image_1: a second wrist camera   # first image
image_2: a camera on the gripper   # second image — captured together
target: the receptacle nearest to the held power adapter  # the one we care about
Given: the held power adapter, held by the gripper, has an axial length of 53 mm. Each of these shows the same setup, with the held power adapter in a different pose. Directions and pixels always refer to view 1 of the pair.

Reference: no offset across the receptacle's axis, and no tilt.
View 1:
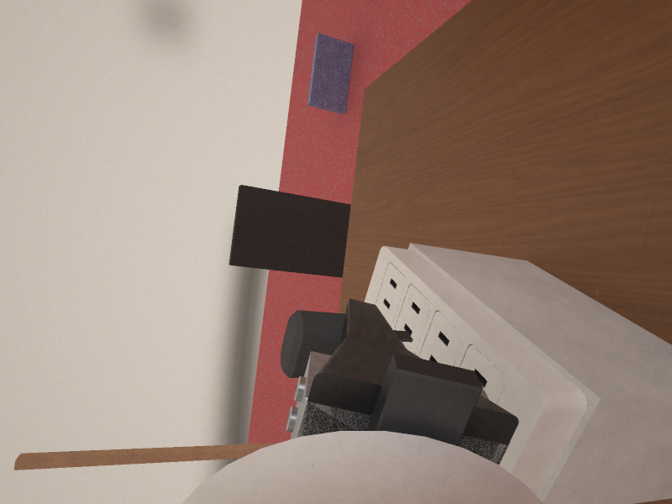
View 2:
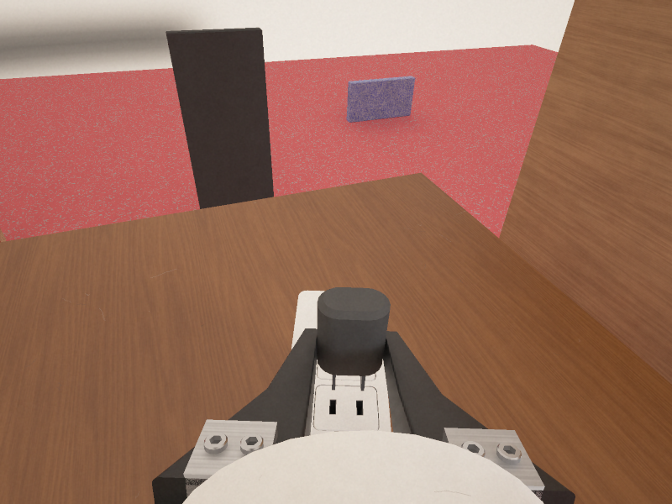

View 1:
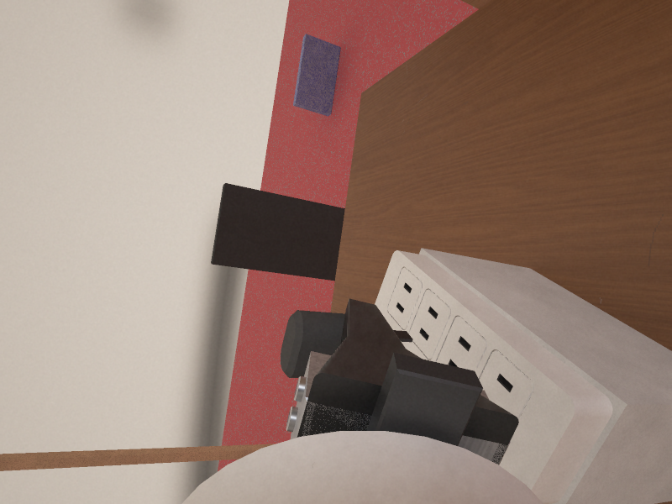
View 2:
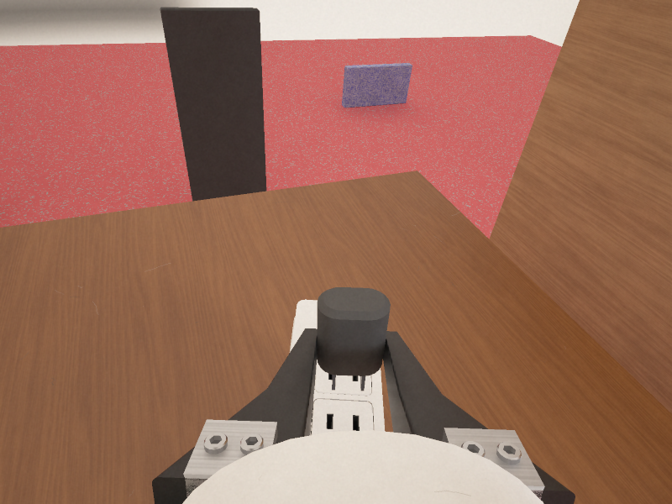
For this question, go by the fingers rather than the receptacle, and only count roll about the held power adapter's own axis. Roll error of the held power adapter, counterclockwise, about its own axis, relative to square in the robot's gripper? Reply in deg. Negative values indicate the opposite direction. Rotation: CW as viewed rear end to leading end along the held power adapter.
0
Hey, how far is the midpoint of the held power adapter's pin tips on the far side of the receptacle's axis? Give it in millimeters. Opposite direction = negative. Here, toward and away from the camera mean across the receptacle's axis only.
1.9
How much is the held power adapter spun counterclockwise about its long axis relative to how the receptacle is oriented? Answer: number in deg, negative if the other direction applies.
0
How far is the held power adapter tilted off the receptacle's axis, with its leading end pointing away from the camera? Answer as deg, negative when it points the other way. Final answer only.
-3
